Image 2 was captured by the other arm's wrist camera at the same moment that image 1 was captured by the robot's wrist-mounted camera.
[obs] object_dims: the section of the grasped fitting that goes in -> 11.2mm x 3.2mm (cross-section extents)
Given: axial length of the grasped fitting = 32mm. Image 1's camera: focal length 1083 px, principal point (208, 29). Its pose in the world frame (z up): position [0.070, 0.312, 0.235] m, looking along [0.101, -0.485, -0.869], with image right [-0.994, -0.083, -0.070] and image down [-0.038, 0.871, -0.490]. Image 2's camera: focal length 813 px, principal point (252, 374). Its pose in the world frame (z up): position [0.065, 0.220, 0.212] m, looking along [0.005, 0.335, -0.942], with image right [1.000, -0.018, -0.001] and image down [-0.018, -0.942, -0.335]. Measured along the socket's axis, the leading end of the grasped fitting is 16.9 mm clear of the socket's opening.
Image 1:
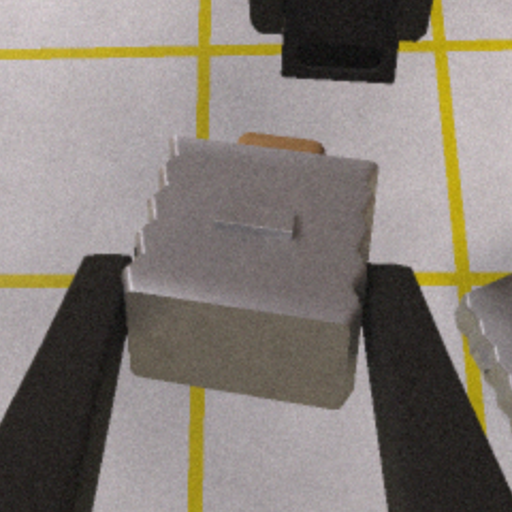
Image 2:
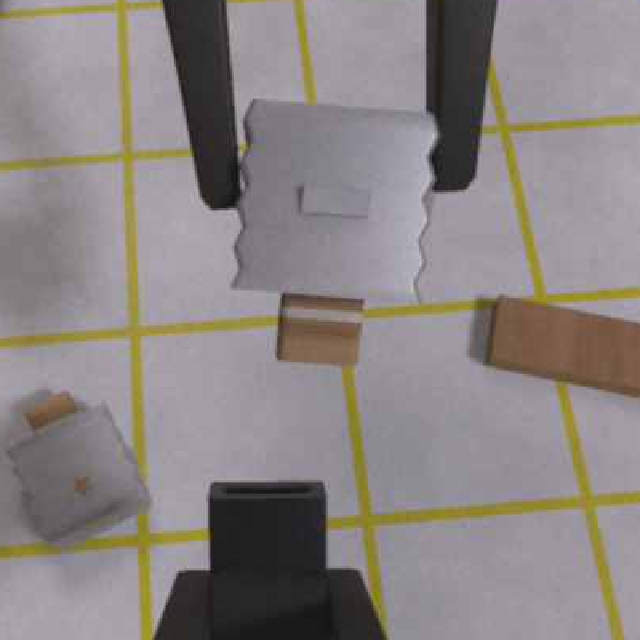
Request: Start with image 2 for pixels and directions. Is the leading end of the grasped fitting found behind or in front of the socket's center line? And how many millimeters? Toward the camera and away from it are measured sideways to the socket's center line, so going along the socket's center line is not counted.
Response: 2.7 mm behind
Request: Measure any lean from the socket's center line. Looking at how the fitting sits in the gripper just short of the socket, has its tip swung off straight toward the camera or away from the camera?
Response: Its tip has swung 3° toward the camera.
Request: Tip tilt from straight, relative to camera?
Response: 3° toward the camera.
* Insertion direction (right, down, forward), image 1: [0.11, -0.53, 0.84]
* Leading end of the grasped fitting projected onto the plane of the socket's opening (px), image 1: (288, 69)
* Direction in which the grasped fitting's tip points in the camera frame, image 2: [-0.08, 0.99, 0.11]
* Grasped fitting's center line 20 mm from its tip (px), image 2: (329, 213)
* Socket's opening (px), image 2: (267, 489)
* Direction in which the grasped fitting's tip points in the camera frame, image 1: [0.20, -0.56, 0.80]
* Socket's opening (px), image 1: (339, 57)
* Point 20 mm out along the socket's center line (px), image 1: (338, 148)
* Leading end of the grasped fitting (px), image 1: (282, 145)
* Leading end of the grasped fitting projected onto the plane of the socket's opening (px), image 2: (316, 483)
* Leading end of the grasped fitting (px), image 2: (316, 362)
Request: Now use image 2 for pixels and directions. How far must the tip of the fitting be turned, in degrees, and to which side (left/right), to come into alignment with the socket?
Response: 6 degrees, right
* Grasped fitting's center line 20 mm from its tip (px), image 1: (255, 261)
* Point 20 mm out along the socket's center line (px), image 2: (265, 343)
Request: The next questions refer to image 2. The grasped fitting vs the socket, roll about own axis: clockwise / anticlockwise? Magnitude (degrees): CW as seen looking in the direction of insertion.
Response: 0°
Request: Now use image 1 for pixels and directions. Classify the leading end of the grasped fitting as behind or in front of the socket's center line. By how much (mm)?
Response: 2.4 mm behind
